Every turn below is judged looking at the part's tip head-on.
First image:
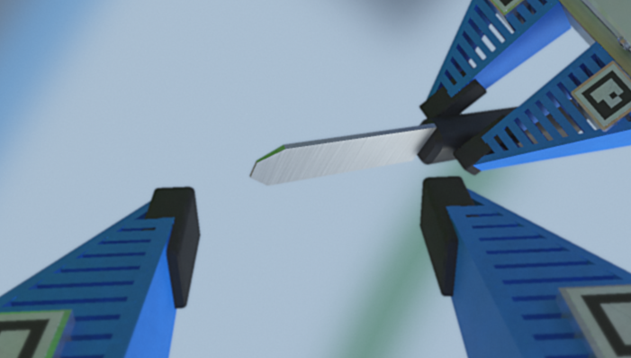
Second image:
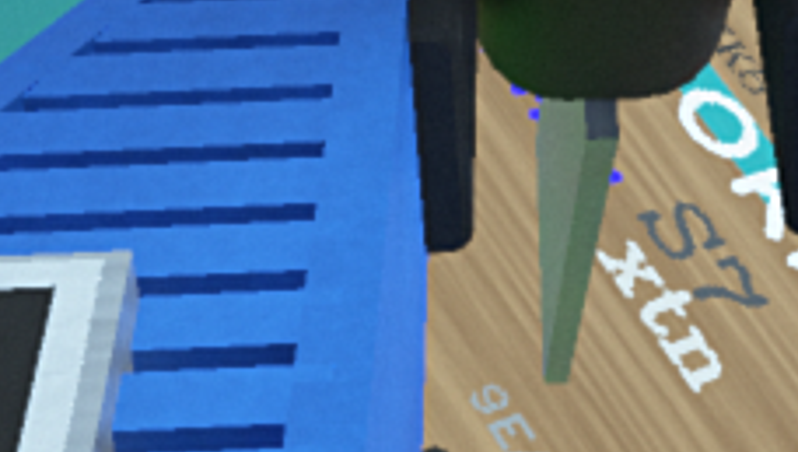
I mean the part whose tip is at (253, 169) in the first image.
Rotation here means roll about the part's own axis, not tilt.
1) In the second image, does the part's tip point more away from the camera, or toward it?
away
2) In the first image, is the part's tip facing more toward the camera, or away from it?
toward
